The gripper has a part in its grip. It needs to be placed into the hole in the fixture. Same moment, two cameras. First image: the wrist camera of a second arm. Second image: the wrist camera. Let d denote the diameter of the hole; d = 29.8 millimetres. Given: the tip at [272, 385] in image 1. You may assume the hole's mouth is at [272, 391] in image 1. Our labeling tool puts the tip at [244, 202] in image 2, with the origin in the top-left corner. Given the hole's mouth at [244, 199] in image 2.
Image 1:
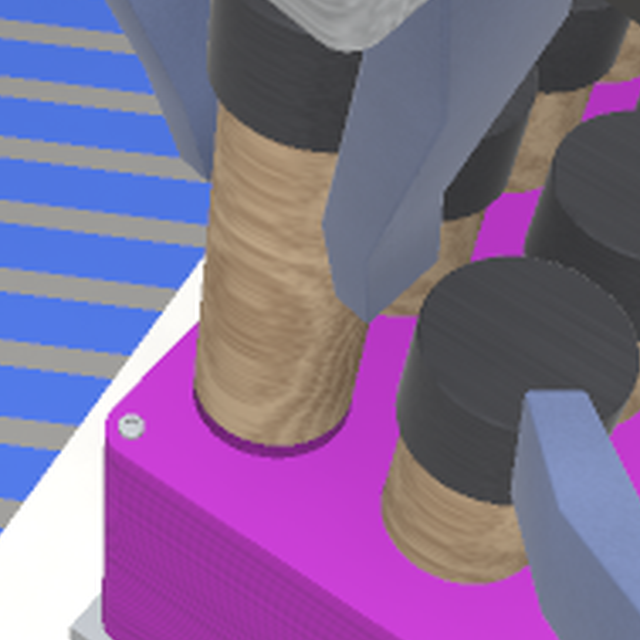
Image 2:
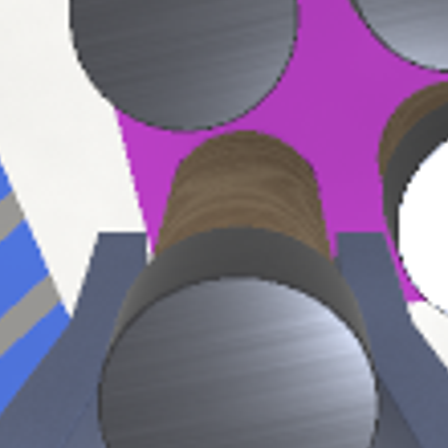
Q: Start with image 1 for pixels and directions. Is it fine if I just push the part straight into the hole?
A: Yes. It's lined up and straight, so push it straight in.
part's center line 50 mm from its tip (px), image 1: [303, 198]
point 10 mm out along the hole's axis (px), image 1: [277, 359]
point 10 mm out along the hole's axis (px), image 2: [244, 213]
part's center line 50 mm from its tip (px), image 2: [242, 283]
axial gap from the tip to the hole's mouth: 1.8 mm
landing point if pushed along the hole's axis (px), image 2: [244, 200]
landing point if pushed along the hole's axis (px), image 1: [272, 391]
